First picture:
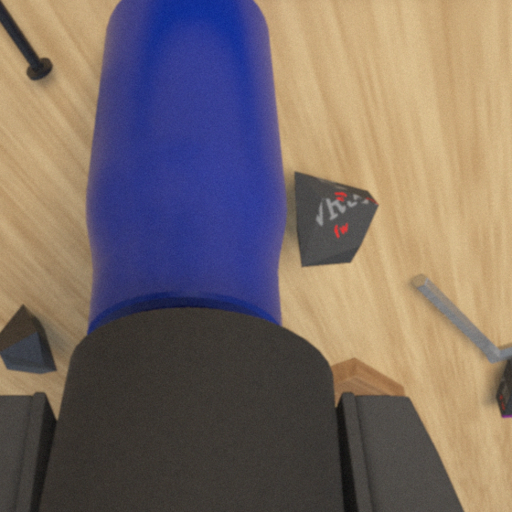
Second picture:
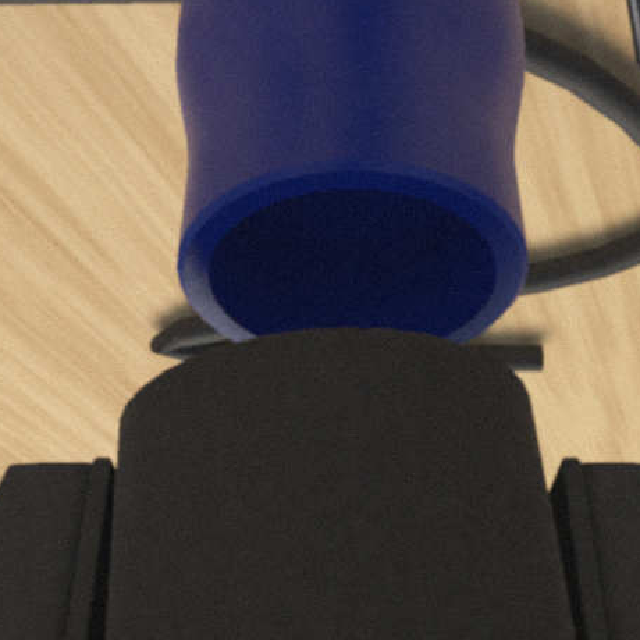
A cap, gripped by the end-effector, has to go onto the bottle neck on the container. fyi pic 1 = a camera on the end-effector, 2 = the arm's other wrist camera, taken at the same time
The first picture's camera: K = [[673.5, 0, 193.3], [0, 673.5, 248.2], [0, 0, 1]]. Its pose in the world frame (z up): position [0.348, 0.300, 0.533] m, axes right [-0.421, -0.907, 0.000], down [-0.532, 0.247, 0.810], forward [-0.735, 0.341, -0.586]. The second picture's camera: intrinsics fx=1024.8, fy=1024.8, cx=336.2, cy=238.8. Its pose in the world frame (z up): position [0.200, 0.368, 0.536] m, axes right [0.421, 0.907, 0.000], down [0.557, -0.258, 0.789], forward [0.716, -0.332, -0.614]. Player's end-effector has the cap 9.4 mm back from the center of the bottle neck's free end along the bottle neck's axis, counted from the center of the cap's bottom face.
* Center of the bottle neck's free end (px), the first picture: [185, 346]
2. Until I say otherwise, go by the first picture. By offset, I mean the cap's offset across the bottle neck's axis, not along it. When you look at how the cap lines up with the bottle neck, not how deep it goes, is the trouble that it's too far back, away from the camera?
No
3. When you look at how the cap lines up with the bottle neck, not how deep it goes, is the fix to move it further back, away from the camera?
Yes
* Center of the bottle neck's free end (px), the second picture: [352, 282]
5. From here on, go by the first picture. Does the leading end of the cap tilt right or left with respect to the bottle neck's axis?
Right
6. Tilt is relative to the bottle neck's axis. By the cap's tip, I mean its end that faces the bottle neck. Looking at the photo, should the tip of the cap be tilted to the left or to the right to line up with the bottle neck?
To the left.
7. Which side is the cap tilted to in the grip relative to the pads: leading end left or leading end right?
Right
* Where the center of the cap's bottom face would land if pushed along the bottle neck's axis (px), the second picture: [327, 334]
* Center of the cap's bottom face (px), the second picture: [326, 427]
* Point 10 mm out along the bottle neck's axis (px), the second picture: [353, 385]
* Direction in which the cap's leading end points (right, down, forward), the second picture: [-0.06, -0.82, 0.56]
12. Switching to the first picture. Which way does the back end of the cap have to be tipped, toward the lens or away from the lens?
Away from the lens
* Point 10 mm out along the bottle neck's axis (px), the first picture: [184, 409]
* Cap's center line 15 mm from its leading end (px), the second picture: [337, 606]
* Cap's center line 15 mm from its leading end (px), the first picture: [193, 493]
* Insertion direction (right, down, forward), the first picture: [0.00, -0.81, 0.59]
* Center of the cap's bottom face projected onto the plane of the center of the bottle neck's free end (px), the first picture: [200, 319]
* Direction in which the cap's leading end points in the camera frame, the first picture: [0.06, -0.77, 0.63]
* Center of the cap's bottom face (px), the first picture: [200, 380]
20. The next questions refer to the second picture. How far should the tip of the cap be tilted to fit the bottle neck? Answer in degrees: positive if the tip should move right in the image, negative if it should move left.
+4°
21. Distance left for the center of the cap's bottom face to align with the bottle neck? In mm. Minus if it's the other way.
-2.2
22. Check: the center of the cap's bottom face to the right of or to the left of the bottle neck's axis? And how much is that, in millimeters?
Left, 2.2 mm
